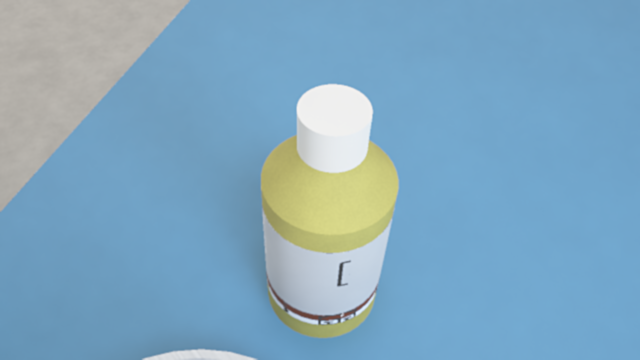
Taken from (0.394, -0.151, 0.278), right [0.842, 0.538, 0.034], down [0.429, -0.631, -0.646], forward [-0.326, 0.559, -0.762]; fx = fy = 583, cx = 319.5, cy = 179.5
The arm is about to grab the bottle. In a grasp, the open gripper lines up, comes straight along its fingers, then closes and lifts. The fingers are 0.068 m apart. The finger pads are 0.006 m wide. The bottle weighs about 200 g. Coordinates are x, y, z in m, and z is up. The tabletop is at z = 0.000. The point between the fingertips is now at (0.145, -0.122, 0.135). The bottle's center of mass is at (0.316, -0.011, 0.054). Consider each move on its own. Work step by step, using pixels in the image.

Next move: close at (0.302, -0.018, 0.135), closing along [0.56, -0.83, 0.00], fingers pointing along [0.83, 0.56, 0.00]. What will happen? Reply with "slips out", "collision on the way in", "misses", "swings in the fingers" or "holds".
Open fingertips: (290, 41) and (288, 167)
Their height above the table: 0.135 m
Way in: clear.
Between the pads: nothing. They close 0.026 m to the side of it.
Answer: misses

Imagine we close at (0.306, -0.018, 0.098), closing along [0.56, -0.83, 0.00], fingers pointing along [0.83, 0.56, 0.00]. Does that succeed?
Open fingertips: (298, 112) and (299, 237)
Their height above the table: 0.098 m
Way in: clear.
The fingers overlap it by 0.013 m from their tips.
They meet a corner or a slope.
That's too steep for friction to hold.
Answer: No.
